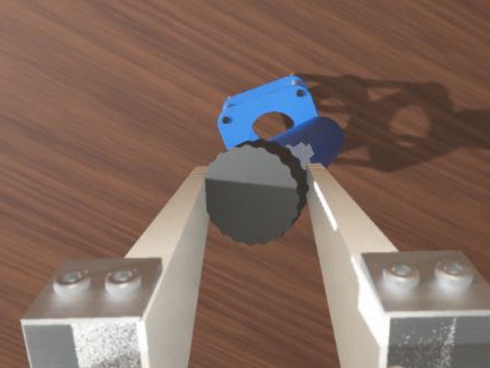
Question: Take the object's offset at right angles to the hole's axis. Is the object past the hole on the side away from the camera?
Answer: Yes
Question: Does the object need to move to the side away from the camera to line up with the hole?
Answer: No
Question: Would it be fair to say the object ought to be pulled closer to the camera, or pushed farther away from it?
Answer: pulled
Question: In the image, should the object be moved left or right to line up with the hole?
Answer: Left
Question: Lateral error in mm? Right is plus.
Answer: 24 mm
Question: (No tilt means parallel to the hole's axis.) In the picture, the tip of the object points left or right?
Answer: right
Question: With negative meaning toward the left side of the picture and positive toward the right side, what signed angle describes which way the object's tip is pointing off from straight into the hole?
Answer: +14°
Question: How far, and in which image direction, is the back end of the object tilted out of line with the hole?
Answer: 14° to the left
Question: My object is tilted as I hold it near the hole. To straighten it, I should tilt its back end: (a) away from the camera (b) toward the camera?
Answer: a
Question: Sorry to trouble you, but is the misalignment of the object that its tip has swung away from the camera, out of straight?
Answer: Yes
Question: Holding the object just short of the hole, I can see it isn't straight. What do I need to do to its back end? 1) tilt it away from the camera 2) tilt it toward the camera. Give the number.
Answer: 1
